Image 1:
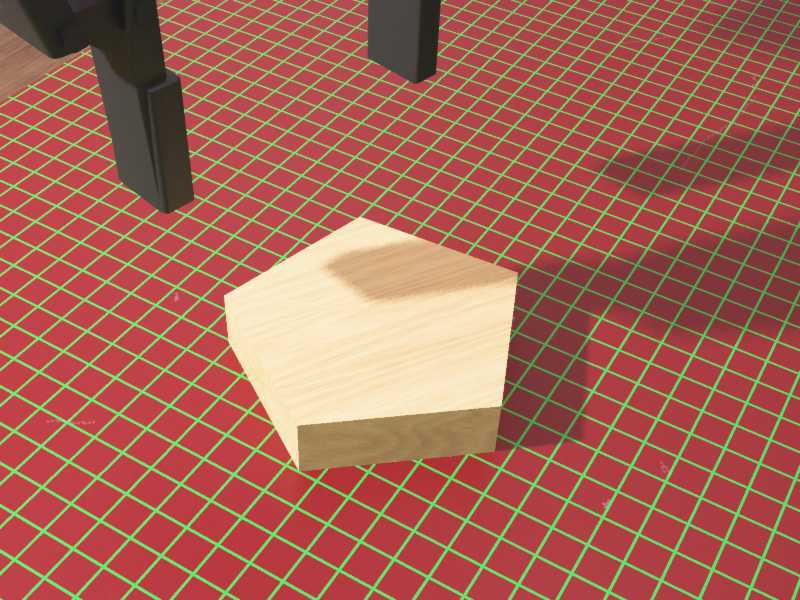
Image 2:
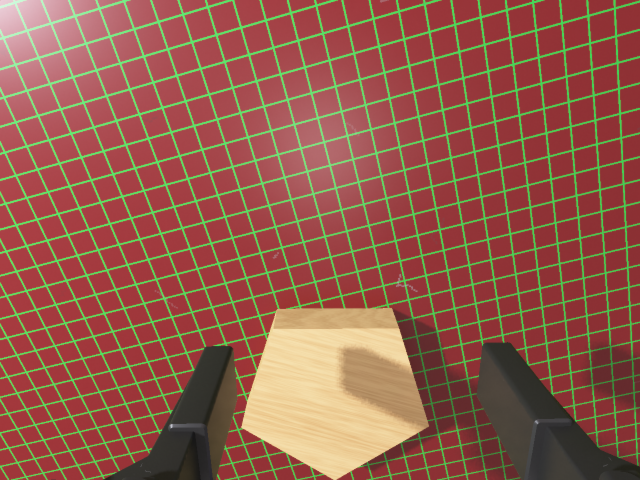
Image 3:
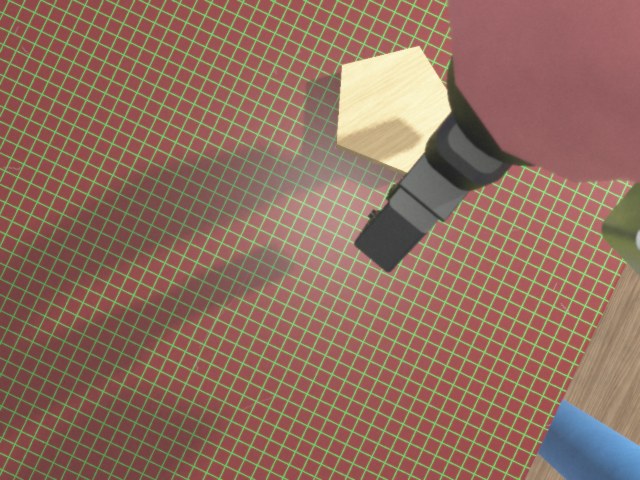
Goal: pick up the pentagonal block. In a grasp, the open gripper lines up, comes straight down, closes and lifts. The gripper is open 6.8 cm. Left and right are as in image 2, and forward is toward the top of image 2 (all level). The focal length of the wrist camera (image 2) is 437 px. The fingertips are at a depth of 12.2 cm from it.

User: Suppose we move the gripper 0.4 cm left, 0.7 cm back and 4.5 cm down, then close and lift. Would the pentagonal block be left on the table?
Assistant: No
